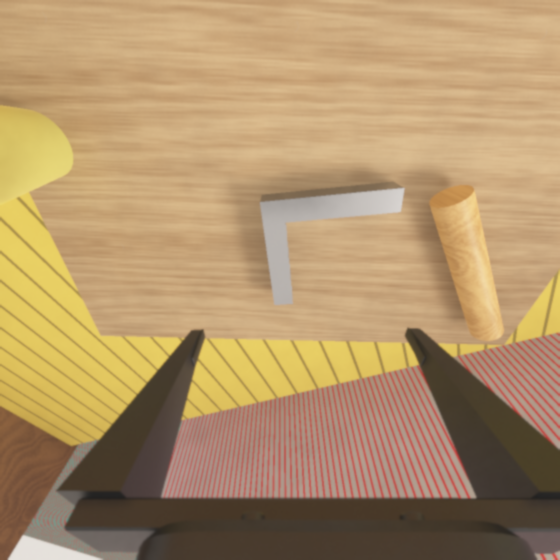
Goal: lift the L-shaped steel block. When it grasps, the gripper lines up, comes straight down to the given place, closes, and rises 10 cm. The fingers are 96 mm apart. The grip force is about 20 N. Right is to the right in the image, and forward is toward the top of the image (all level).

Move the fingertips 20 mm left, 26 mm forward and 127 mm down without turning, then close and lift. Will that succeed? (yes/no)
no
